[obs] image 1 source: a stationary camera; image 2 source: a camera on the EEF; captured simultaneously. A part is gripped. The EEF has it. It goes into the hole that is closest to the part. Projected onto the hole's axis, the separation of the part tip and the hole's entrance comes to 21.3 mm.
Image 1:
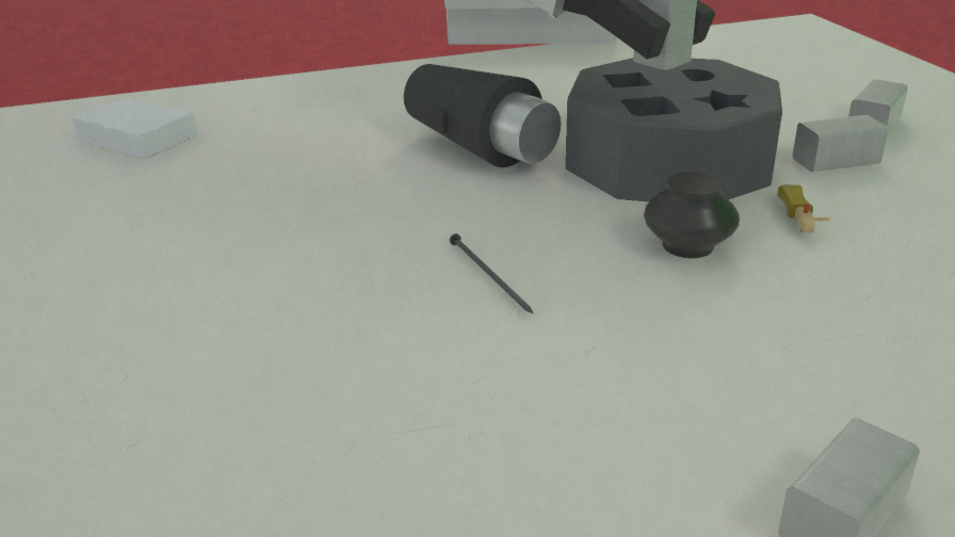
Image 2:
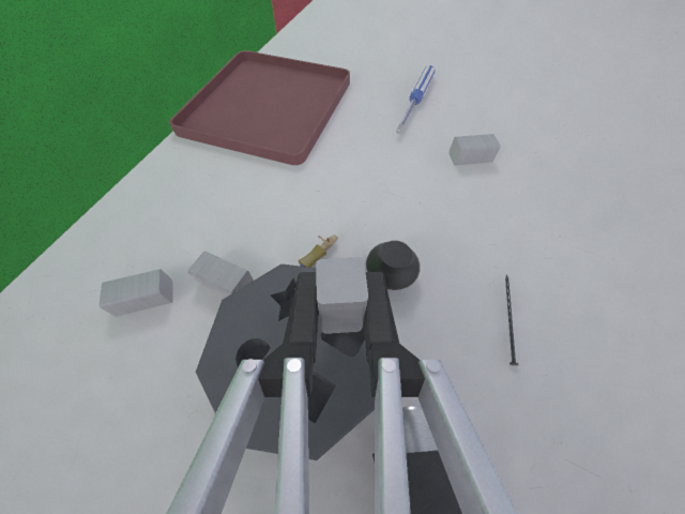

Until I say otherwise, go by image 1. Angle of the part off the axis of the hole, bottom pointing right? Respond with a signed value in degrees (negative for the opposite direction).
0
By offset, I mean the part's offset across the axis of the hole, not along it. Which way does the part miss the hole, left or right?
right
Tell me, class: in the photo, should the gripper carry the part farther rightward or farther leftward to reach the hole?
It should carry it farther leftward.
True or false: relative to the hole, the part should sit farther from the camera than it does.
False
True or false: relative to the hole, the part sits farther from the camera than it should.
True
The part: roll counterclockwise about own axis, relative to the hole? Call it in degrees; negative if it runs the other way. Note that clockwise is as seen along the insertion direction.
34
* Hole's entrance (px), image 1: (650, 105)
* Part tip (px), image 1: (661, 60)
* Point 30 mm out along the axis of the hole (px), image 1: (655, 41)
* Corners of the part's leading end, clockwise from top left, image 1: (630, 60), (657, 51), (693, 60), (666, 70)
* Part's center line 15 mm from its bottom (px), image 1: (664, 27)
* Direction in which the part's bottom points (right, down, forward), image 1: [0.02, 0.86, 0.51]
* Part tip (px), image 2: (340, 313)
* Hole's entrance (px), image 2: (346, 330)
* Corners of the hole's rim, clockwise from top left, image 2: (339, 304), (373, 323), (353, 359), (318, 337)
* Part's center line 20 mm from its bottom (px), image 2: (341, 297)
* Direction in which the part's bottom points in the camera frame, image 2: [0.00, 0.52, 0.85]
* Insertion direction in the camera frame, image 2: [0.00, 0.52, 0.86]
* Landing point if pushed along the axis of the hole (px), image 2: (340, 326)
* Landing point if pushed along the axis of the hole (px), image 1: (658, 105)
